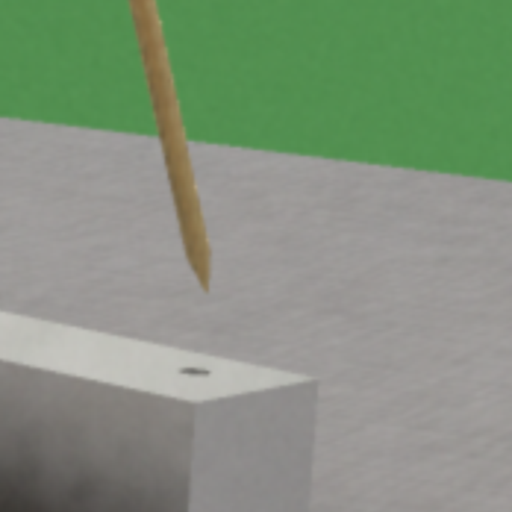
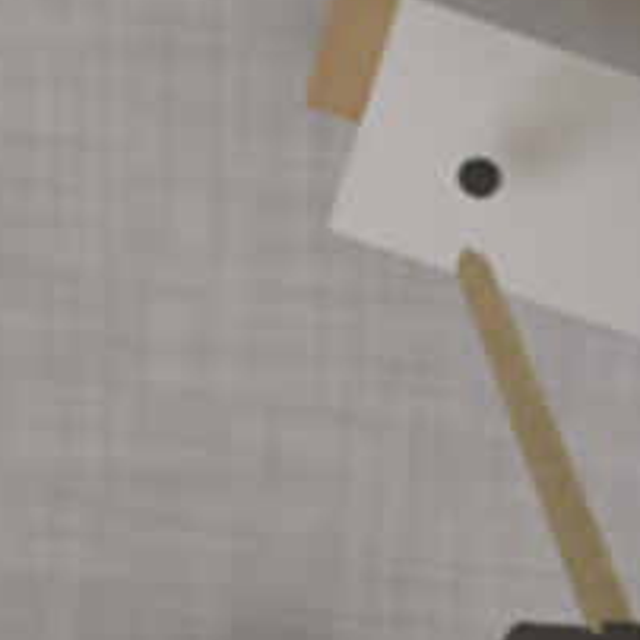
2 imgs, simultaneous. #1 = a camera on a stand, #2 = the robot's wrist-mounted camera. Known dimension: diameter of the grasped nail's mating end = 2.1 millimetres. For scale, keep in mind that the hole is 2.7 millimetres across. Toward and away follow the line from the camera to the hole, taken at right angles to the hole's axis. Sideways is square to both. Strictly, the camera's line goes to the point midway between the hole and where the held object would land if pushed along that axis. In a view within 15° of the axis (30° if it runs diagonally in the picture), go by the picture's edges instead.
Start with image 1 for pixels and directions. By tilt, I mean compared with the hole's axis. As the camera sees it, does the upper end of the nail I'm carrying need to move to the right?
Yes
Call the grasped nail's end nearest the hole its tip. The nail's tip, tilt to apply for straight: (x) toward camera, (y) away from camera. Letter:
y
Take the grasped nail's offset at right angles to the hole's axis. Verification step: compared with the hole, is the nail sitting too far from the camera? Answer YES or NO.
YES
